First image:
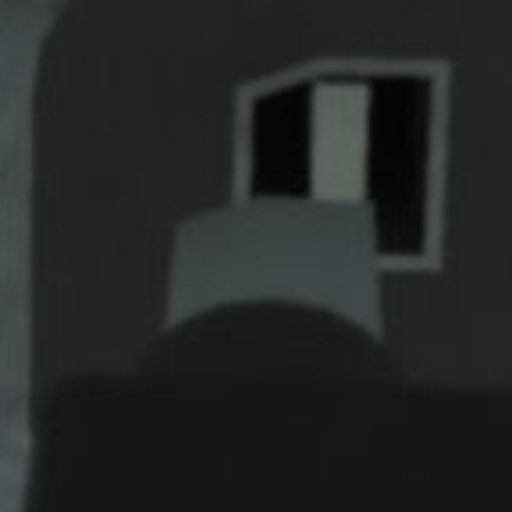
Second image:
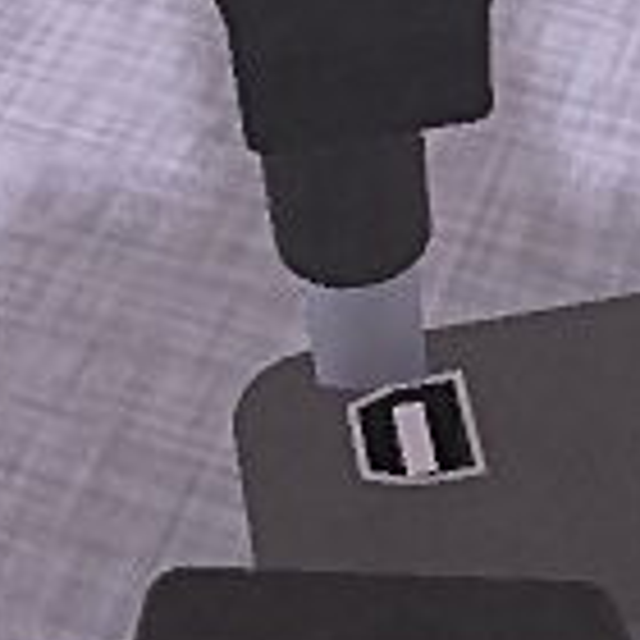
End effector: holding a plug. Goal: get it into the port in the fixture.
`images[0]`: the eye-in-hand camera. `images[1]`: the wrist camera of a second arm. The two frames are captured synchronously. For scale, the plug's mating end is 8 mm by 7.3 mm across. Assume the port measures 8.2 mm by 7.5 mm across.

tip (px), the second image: [366, 347]
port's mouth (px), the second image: [414, 431]
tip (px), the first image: [271, 293]
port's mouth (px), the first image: [339, 163]

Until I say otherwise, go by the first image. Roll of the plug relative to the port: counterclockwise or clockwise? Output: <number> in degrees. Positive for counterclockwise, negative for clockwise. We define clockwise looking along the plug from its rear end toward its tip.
-1
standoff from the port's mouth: 10.5 mm
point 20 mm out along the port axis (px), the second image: [396, 246]
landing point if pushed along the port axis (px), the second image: [377, 440]

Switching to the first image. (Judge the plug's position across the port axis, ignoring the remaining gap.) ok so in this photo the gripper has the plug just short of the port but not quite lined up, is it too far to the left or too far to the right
too far to the left

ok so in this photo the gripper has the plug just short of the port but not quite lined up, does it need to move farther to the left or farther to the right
farther to the right
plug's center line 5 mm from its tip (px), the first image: [269, 359]
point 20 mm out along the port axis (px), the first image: [349, 431]
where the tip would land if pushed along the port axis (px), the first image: [273, 165]
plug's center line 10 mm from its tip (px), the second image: [353, 245]

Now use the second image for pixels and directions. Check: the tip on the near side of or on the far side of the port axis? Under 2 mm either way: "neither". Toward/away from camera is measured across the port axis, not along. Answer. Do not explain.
neither

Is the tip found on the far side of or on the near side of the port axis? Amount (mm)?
0.4 mm to the near side

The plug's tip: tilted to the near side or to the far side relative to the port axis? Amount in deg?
2° to the near side
